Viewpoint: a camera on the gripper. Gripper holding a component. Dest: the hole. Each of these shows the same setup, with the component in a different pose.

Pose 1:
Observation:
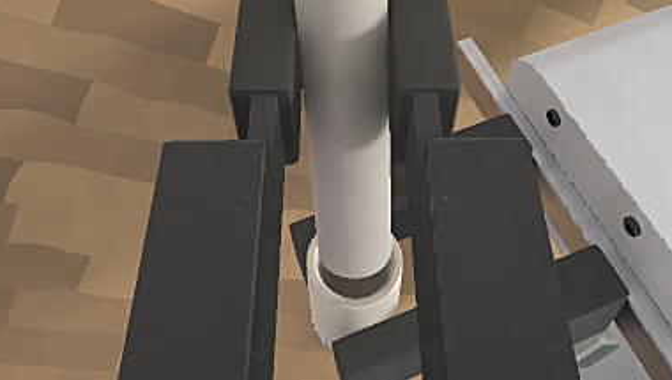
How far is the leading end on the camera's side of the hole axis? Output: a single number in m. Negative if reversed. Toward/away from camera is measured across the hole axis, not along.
0.006

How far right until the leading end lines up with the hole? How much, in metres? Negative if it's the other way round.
0.000

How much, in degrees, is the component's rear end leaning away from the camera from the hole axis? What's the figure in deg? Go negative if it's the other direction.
15.9

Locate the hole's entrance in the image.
(354, 260)

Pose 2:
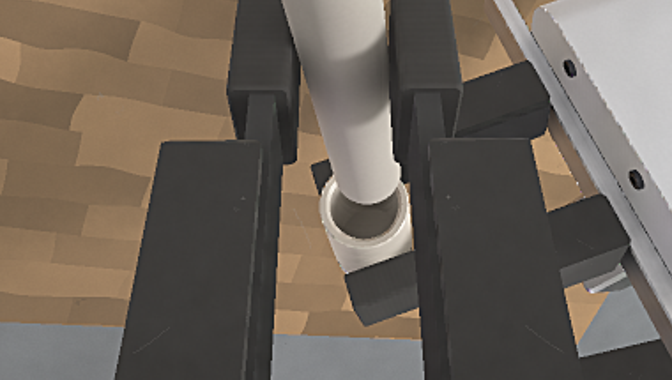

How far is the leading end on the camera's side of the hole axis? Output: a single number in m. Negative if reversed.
-0.001

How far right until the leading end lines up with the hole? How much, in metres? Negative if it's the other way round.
-0.003

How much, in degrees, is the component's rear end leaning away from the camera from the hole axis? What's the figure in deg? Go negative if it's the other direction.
0.0

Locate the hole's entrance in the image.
(363, 203)

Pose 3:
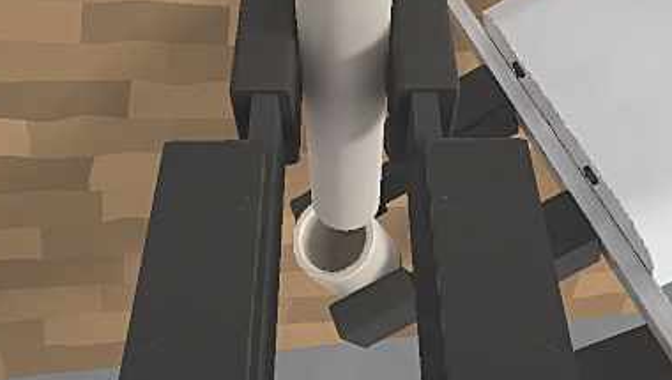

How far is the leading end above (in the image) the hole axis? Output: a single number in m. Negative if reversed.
0.000

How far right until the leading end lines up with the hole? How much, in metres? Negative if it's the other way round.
-0.011

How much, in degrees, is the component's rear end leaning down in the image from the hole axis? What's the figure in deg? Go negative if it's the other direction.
-10.2

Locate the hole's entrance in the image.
(332, 236)

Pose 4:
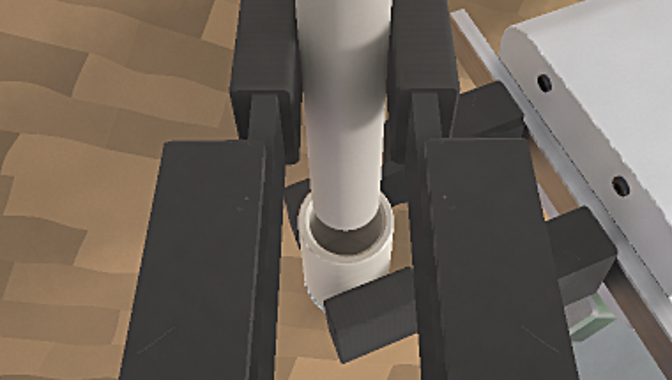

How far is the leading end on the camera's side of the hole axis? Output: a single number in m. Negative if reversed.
0.000

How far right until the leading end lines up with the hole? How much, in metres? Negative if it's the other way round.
0.000

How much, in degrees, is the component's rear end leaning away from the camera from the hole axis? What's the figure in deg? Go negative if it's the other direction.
0.0

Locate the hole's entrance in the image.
(345, 218)

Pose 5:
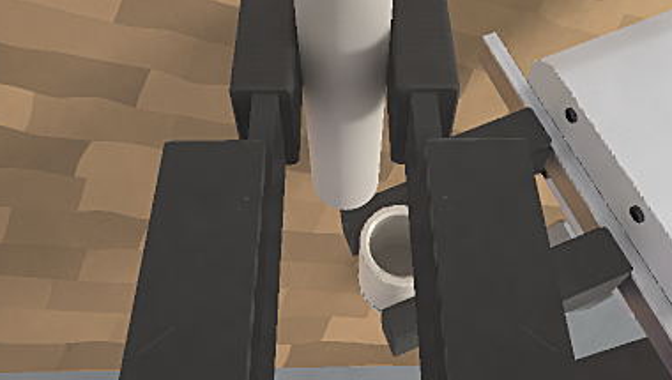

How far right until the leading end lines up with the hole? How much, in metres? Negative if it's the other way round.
0.015

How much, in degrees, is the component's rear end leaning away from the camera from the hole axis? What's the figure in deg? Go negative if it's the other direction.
0.0

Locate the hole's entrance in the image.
(400, 243)

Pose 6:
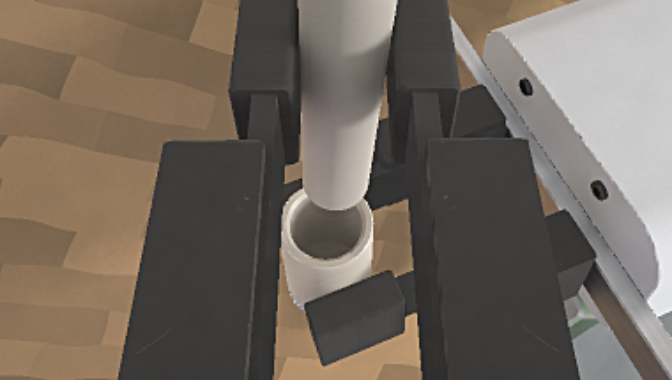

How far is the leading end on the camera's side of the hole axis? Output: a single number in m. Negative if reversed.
-0.005

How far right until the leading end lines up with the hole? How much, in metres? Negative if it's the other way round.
-0.003

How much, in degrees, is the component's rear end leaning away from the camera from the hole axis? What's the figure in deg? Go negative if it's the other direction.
-5.9

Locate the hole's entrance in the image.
(326, 222)

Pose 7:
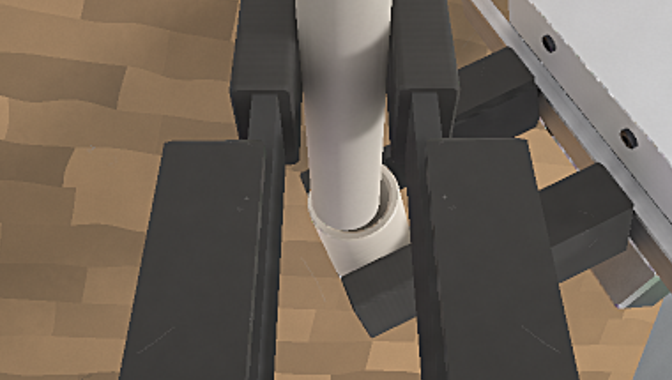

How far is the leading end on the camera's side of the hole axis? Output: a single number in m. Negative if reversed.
0.006

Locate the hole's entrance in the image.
(352, 196)
